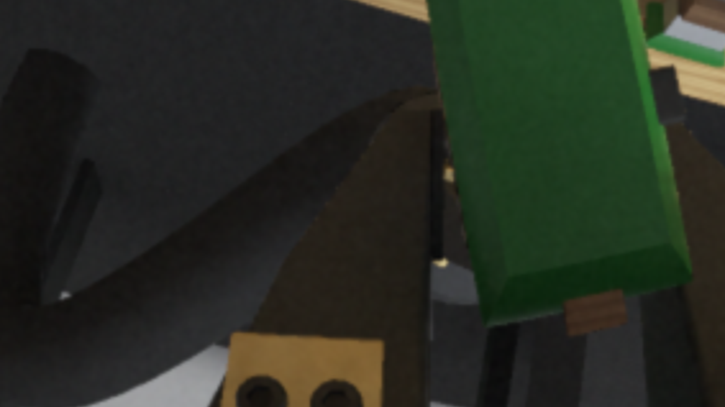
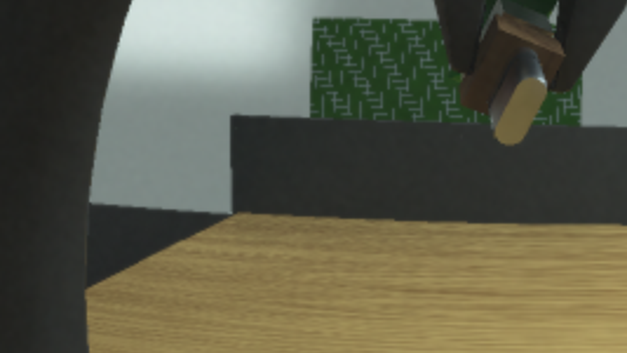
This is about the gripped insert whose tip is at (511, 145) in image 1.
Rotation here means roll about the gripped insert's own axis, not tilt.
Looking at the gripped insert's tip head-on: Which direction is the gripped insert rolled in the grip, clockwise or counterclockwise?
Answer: Clockwise
